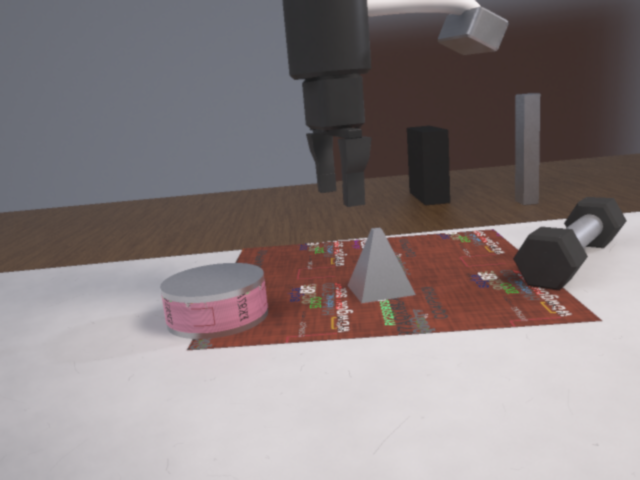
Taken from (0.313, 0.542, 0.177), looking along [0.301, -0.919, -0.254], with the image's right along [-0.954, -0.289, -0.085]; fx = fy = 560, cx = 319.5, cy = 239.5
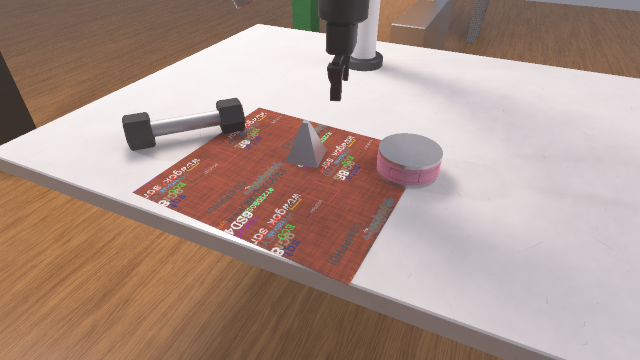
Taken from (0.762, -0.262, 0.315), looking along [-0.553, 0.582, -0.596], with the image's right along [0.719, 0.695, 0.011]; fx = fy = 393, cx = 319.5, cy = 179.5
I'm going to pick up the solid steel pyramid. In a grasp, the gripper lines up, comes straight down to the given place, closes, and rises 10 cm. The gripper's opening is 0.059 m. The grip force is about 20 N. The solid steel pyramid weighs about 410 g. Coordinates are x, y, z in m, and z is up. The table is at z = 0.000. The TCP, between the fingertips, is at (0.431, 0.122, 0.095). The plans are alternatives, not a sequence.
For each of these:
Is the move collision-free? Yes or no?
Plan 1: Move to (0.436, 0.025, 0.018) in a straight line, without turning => No
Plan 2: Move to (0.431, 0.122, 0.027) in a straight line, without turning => Yes
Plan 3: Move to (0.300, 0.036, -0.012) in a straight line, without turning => No
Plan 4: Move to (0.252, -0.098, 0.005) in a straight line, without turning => No
